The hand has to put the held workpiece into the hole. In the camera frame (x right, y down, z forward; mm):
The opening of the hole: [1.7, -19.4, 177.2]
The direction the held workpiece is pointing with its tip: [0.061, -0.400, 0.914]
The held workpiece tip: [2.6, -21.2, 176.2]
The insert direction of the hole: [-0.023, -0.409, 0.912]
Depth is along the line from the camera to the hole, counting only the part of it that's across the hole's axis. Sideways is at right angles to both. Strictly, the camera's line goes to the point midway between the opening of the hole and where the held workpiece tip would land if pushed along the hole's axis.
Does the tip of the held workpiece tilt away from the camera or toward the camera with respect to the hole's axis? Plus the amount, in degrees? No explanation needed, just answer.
1° away
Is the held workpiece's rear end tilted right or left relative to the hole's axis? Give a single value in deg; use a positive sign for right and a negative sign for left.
-5
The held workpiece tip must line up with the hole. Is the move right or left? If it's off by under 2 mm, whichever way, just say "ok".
ok
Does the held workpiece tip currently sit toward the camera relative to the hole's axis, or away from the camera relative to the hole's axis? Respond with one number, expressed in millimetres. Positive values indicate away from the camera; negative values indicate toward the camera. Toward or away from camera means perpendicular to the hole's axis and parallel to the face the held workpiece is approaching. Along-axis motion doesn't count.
-2
